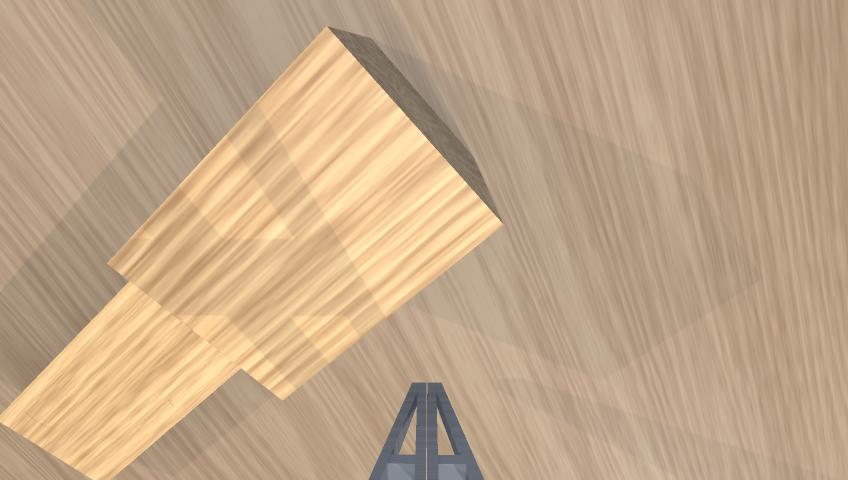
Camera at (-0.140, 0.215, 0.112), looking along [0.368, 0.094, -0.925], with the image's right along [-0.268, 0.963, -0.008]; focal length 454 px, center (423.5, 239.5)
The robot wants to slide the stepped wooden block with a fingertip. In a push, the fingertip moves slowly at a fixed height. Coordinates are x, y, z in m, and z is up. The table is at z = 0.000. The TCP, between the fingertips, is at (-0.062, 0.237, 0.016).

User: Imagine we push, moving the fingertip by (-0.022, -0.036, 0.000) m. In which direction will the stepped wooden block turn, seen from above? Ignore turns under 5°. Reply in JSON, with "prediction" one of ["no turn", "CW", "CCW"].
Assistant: {"prediction": "no turn"}
